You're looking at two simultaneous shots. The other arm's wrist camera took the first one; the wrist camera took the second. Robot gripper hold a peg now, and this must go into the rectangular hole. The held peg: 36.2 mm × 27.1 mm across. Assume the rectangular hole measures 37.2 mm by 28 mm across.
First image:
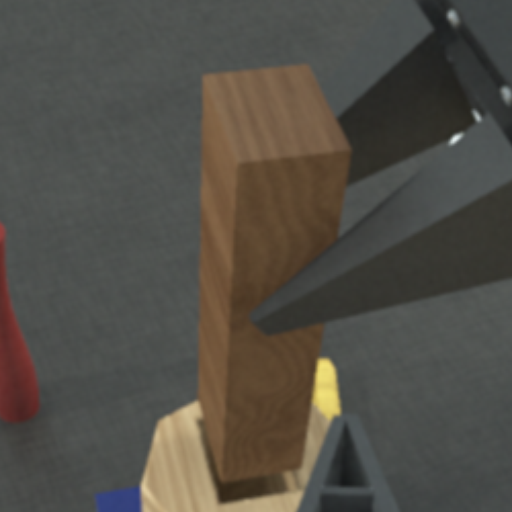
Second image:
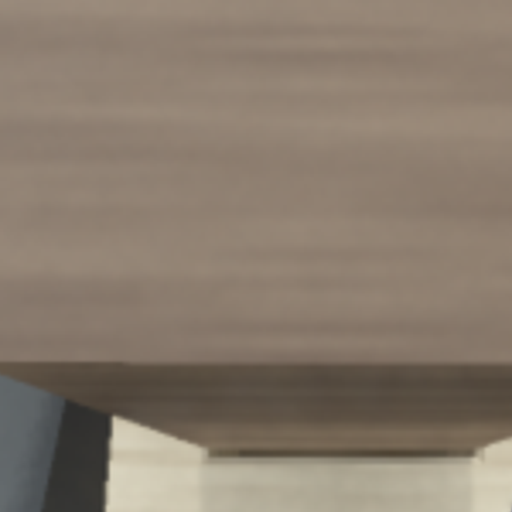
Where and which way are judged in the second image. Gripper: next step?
It's lined up and straight, so guide it straight in.
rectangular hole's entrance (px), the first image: (247, 452)
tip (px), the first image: (248, 433)
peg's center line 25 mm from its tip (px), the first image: (252, 384)
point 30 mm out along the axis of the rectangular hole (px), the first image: (252, 395)
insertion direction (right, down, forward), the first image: [-0.03, 0.61, 0.79]
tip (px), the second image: (342, 346)
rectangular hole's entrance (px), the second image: (342, 356)
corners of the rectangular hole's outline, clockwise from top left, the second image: (210, 256), (475, 256), (477, 456), (208, 456)
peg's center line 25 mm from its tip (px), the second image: (342, 323)
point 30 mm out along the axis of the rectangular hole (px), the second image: (342, 330)
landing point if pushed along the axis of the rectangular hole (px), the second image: (342, 354)
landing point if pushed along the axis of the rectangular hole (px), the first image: (247, 452)
